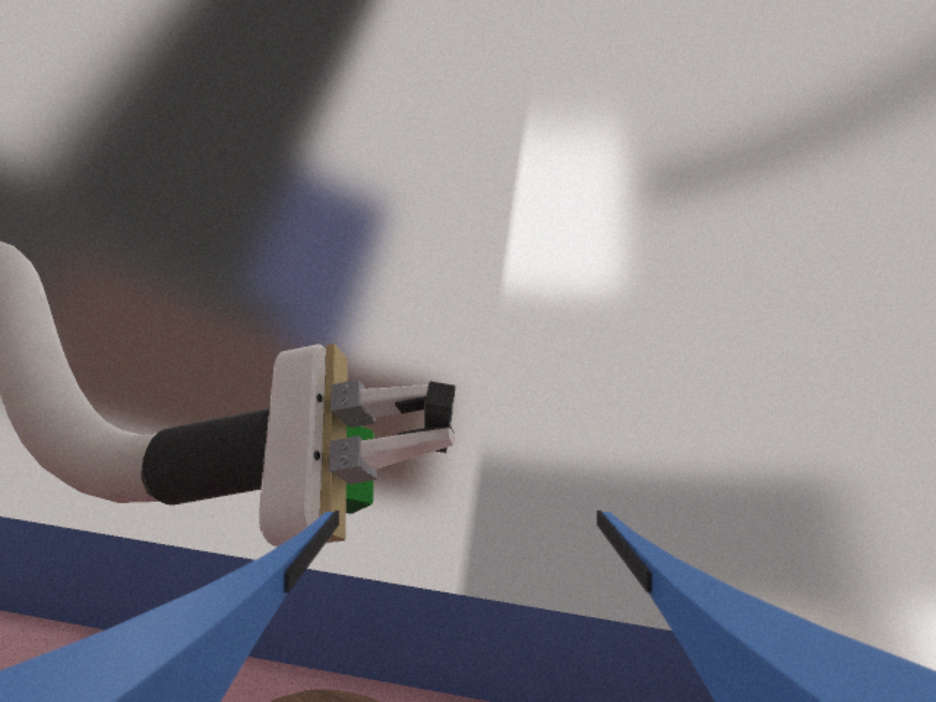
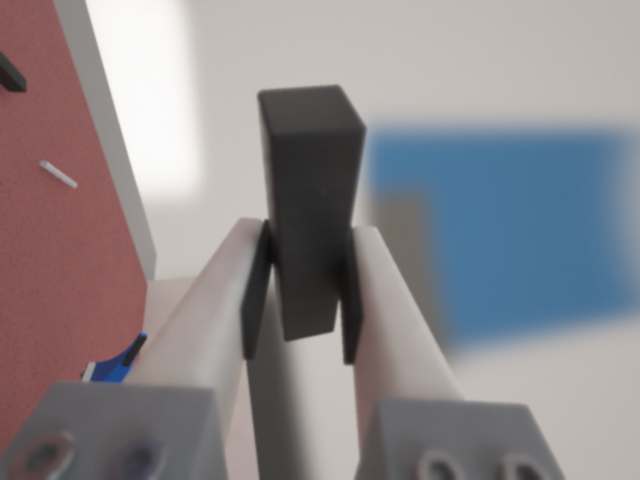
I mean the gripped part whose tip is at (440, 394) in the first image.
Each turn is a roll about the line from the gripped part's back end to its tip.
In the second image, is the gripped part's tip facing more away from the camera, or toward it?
Away

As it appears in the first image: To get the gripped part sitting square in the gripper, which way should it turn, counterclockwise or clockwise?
Counterclockwise
